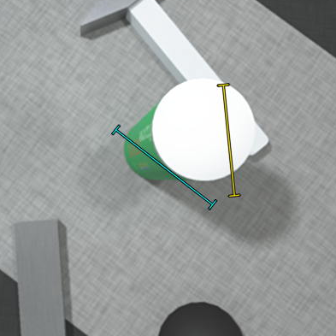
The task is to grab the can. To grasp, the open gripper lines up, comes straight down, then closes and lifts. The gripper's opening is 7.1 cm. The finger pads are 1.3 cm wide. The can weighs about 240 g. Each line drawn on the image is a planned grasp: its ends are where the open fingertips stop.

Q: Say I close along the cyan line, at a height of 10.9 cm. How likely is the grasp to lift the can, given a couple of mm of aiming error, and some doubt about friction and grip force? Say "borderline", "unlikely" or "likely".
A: unlikely
